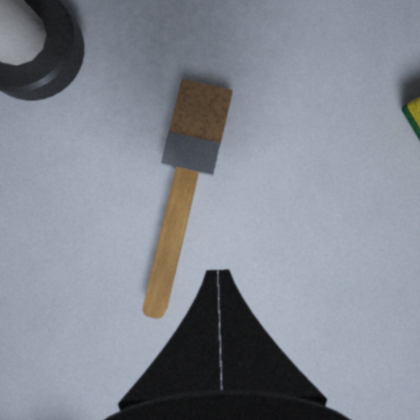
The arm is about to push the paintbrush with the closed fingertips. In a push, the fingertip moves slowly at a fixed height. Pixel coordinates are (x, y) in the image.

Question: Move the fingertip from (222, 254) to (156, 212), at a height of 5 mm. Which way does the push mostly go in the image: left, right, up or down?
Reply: left

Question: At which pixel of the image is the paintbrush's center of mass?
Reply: (186, 176)

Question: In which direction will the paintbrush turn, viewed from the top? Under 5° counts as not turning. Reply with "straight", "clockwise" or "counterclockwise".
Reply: clockwise
